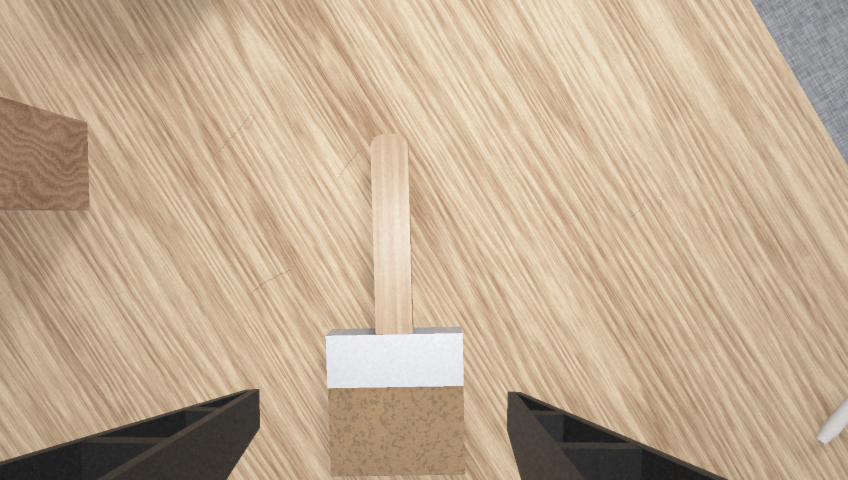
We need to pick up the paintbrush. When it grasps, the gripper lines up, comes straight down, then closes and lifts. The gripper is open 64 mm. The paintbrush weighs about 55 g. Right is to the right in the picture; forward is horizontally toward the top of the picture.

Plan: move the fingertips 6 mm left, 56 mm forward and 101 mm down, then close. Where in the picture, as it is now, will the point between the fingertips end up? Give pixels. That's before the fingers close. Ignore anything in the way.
[394, 207]

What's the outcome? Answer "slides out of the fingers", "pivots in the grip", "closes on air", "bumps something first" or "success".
success

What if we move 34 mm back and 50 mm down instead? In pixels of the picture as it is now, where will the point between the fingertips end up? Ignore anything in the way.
[398, 440]
